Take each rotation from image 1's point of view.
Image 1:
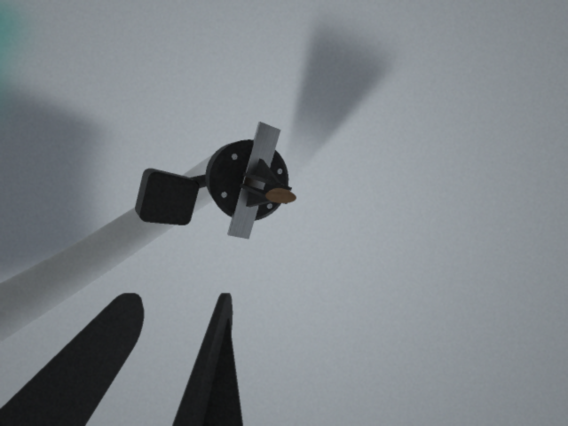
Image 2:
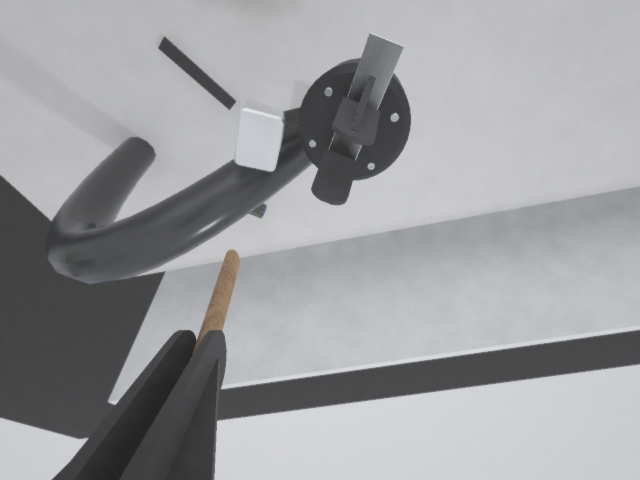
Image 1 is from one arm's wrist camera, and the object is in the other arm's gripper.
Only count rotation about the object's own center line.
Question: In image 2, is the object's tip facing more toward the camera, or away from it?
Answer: away

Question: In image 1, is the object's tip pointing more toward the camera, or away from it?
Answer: toward

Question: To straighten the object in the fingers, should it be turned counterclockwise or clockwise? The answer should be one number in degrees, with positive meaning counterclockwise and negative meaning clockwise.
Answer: -12
